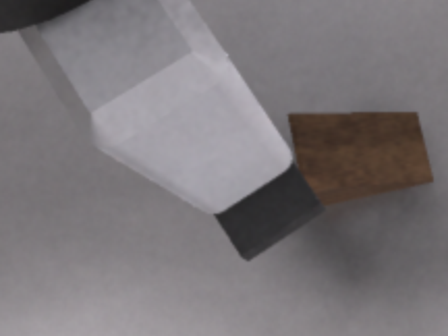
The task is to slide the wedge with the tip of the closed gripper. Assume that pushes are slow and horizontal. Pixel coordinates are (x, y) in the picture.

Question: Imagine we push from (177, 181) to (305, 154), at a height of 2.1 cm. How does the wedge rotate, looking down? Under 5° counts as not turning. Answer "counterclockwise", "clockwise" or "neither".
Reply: neither

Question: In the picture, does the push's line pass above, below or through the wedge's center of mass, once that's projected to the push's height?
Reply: Through it

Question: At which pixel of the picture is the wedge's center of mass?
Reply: (349, 156)

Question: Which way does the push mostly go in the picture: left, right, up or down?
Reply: right
